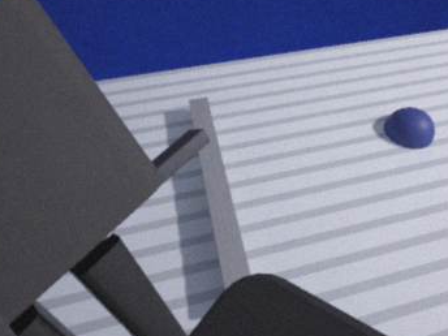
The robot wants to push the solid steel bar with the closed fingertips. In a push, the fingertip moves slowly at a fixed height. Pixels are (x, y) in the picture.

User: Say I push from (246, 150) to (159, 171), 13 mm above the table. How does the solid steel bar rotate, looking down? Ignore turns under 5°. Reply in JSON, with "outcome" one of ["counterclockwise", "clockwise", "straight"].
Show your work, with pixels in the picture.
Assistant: In the picture, it goes mostly left.
The center of mass is at (216, 185).
The push's line passes above the center of mass.
Pushing left, above the center of mass, turns it counterclockwise.
Answer: {"outcome": "counterclockwise"}
